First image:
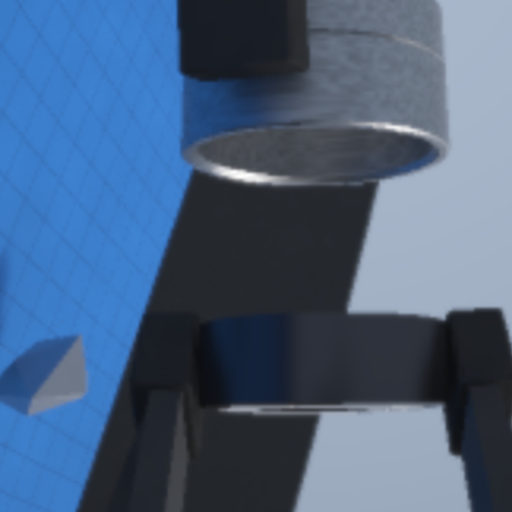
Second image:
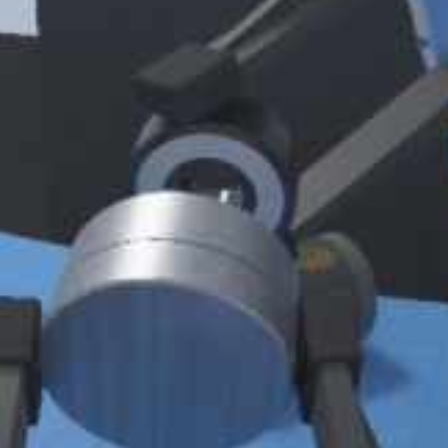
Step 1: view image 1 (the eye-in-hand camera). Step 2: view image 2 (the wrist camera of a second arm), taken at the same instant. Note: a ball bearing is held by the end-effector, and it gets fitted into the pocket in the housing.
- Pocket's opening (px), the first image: (315, 158)
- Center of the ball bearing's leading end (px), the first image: (323, 327)
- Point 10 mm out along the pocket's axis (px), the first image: (315, 221)
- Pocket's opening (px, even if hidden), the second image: (181, 286)
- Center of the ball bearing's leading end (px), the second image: (209, 197)
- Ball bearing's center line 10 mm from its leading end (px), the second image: (216, 171)
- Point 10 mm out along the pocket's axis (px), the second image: (188, 252)
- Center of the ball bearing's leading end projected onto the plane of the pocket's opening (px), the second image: (193, 280)
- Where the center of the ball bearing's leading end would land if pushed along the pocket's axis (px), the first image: (320, 155)
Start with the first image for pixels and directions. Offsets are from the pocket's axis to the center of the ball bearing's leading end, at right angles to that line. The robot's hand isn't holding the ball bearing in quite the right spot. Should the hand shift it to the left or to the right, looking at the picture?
It should shift it to the left.
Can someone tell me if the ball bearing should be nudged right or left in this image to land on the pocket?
It should be nudged left.
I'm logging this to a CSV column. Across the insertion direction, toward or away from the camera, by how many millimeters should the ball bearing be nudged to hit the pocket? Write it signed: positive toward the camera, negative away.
-3
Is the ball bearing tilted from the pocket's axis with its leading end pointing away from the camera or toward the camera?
Away
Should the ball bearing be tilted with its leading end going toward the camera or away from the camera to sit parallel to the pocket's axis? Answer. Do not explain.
Toward
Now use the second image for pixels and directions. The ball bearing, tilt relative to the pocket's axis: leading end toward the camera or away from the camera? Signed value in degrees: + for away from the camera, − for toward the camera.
1
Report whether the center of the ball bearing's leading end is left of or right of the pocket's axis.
Right
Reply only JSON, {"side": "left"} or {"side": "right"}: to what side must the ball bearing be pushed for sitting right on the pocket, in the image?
{"side": "left"}
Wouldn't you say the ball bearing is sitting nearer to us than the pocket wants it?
Yes
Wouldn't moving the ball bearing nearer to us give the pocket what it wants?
No
